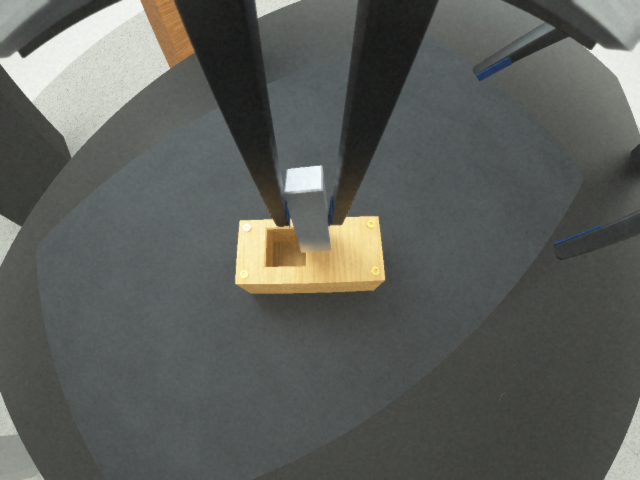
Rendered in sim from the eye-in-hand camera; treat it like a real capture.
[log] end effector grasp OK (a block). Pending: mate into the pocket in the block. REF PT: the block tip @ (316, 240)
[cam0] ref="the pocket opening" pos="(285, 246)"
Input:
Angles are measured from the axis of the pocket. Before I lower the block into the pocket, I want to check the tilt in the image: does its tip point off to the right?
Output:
Yes
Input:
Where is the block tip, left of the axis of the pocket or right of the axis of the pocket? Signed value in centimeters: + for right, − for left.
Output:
1.81
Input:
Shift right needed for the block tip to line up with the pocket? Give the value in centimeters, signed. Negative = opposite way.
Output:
-1.81
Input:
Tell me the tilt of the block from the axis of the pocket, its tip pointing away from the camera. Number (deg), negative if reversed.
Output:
-17
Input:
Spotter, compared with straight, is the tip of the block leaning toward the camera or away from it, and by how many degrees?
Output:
Toward the camera, 17°
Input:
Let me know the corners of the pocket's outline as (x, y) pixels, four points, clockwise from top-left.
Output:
(266, 228), (305, 227), (305, 265), (265, 266)
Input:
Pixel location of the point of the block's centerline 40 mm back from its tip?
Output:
(305, 188)
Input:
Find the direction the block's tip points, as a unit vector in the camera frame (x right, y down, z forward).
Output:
[0.11, 0.60, 0.79]
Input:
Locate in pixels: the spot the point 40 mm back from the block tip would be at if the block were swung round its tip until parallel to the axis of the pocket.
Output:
(314, 207)
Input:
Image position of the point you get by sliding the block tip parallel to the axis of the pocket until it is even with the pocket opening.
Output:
(316, 243)
